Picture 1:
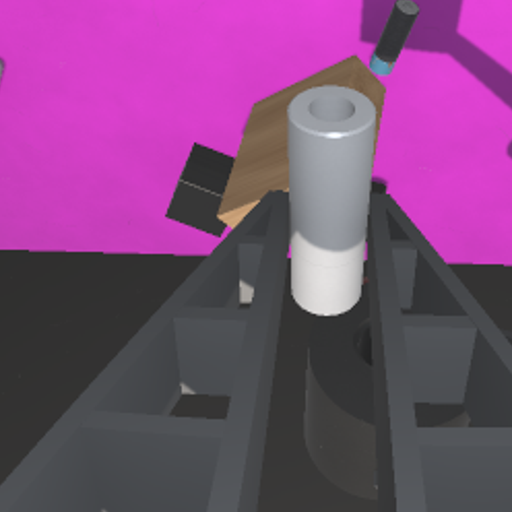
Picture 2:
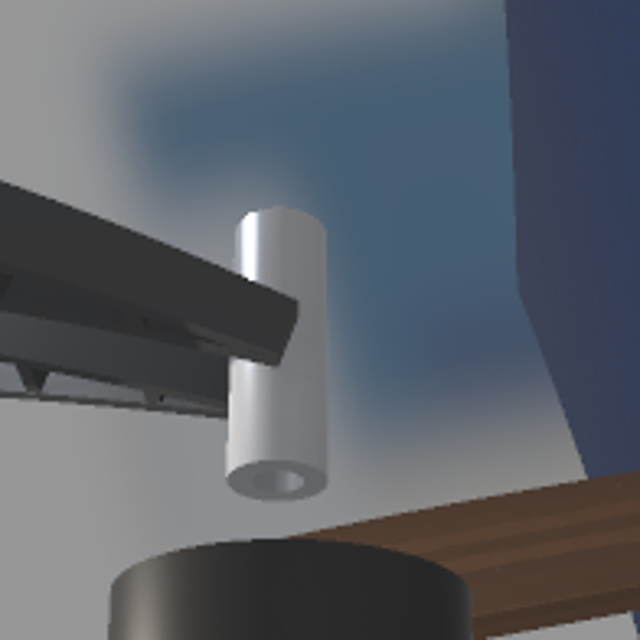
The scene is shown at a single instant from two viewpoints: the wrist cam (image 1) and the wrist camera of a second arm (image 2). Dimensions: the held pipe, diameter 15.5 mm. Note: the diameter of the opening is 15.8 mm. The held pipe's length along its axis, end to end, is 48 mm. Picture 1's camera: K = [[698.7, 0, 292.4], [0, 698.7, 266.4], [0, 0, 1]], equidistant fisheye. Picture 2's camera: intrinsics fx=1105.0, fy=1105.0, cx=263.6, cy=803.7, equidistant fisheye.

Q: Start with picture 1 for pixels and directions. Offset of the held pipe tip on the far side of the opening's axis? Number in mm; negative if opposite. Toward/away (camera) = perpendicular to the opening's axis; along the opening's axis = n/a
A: -6
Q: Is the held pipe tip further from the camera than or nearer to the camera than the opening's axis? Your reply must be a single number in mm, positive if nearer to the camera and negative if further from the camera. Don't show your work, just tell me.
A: 6
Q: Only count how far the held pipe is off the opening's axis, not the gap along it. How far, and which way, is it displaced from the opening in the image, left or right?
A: 17 mm left
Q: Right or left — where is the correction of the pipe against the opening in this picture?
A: Right
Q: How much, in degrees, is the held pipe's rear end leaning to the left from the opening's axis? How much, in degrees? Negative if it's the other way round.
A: 1
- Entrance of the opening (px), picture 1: (389, 342)
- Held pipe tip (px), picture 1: (326, 288)
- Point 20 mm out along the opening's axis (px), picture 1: (400, 292)
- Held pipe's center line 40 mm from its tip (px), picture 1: (330, 143)
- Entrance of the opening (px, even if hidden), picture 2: (305, 606)
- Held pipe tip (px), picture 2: (277, 481)
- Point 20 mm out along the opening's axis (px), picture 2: (306, 467)
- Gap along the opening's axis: 25 mm
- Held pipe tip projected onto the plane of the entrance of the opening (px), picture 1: (321, 353)
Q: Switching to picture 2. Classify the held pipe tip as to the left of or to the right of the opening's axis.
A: Left
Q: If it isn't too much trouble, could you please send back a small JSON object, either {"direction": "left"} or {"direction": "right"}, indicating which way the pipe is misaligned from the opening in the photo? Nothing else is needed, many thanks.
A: {"direction": "left"}
